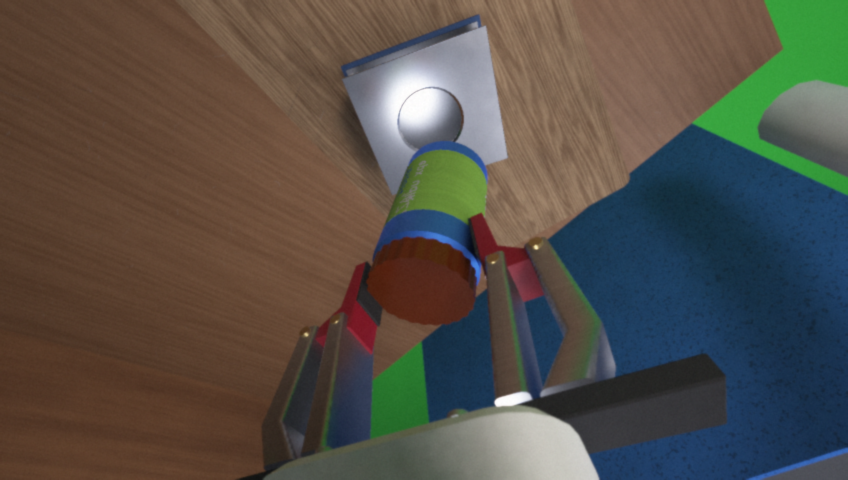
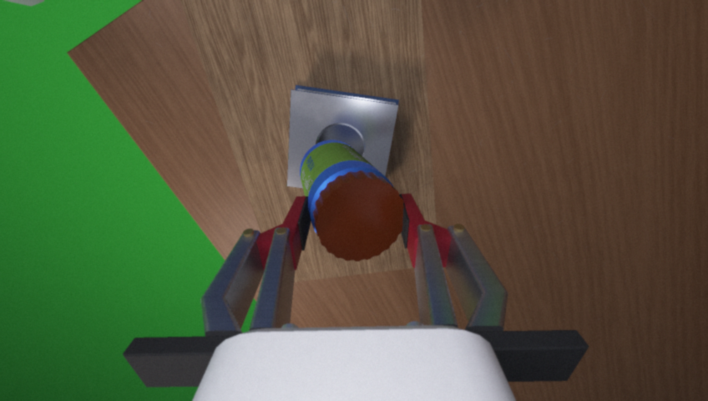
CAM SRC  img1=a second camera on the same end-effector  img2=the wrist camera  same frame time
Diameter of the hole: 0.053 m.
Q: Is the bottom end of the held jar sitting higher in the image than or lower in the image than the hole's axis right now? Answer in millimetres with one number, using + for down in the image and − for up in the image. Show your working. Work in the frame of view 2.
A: Leading end at x=331, y=170, hole at x=340, y=148
Gap along the axis ≈ 93.7 mm
Pushed straight in, it lands at x=340, y=146
Its miss has a component of 2.7 px up in the image
Scale that way ≈ 0.88 px/mm
Offset = 2.7 / 0.88 = 3.1 mm
Answer: -3.1
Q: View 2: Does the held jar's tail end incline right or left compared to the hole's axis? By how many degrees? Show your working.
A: Leading end at x=331, y=170
50 mm back along its center line: x=344, y=192
If it were straight, that would be at x=322, y=193
The difference has a component of 21.8 px right
At about 1.53 px/mm, that's 21.8 / 1.53 = 14.2 mm
Its tail end leans asin(14.2 / 50) = 16° that way, so its leading end points left
Answer: 16 deg right
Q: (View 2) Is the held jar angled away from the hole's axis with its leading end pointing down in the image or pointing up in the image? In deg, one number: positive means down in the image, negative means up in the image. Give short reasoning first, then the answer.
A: Leading end at x=331, y=170
50 mm back along its center line: x=344, y=192
If it were straight, that would be at x=322, y=193
The difference has a component of 0.0 px up in the image
At about 1.43 px/mm, that's 0.0 / 1.43 = 0.0 mm
Its tail end leans asin(0.0 / 50) = 0° that way
Answer: 0
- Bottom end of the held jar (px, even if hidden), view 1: x=447, y=176
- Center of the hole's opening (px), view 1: x=430, y=122
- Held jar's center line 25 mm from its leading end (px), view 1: x=441, y=200
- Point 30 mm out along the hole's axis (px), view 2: x=338, y=155
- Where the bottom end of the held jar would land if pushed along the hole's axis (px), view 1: x=431, y=126
